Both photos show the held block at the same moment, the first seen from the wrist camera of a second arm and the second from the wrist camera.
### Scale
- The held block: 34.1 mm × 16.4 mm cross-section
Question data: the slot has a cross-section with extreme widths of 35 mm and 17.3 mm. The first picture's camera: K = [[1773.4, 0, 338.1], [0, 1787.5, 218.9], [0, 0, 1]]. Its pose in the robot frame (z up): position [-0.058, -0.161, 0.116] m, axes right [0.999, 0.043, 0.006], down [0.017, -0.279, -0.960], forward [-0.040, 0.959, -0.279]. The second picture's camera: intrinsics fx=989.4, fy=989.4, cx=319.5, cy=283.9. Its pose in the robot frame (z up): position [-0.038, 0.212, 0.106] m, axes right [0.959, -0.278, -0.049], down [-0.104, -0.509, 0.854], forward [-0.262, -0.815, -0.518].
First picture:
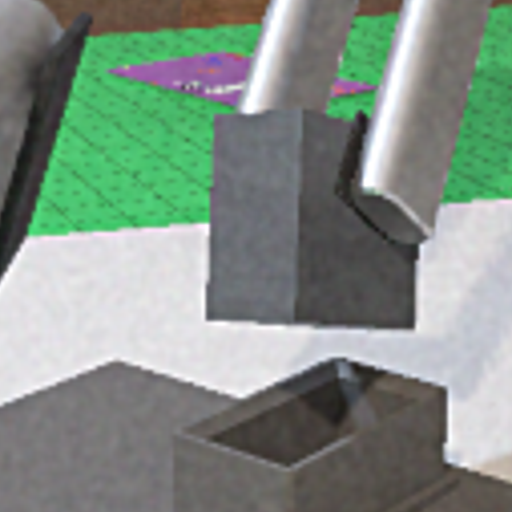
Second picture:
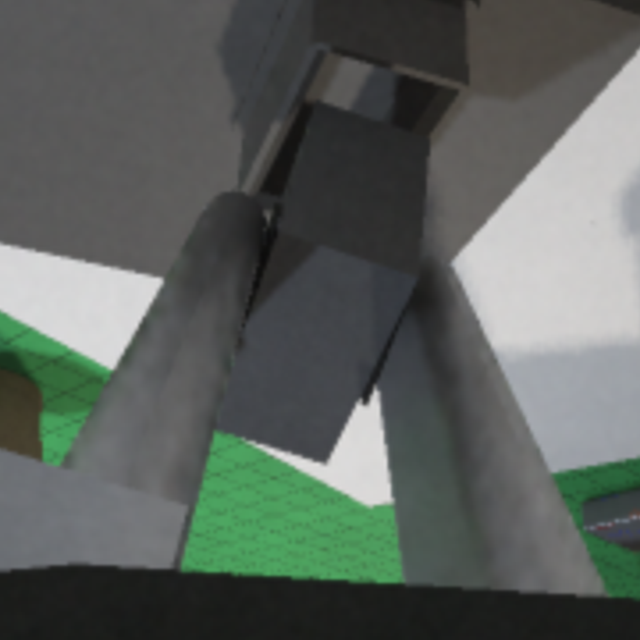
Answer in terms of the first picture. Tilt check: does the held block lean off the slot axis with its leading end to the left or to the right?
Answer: Left

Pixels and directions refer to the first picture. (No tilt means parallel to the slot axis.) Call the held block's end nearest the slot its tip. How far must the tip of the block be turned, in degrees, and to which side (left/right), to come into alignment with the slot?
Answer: 2.0 degrees, right

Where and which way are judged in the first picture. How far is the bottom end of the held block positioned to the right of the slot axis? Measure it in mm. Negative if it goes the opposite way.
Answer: 0

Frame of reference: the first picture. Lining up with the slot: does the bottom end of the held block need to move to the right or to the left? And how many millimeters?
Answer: 0 mm

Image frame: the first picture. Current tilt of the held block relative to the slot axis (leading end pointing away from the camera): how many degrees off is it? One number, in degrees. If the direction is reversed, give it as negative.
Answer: -21.0

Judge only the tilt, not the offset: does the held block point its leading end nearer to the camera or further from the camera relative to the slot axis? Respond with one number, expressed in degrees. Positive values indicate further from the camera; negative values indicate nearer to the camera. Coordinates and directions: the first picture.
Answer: -21.0

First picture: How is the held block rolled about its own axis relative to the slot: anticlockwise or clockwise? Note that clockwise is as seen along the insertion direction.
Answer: Anticlockwise

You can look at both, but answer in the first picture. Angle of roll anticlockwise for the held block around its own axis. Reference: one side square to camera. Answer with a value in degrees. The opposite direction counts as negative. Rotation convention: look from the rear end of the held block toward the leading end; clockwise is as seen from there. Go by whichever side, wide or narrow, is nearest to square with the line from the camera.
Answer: -34.5
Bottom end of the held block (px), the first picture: [314, 326]
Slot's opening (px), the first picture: [314, 409]
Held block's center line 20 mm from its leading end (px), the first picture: [318, 197]
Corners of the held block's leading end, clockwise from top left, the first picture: [205, 320], [294, 322], [415, 331], [331, 329]
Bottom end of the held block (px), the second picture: [335, 216]
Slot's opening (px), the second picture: [342, 152]
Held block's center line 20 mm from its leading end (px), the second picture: [317, 302]
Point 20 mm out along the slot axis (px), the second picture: [337, 262]
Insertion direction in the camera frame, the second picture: [0.05, -0.85, 0.52]
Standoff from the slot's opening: 13 mm
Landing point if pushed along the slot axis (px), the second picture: [338, 146]
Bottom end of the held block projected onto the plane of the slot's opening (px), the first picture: [314, 405]

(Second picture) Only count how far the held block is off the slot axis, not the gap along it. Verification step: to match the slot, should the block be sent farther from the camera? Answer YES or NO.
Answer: YES

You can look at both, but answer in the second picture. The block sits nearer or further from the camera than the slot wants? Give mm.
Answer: Nearer, 2 mm.
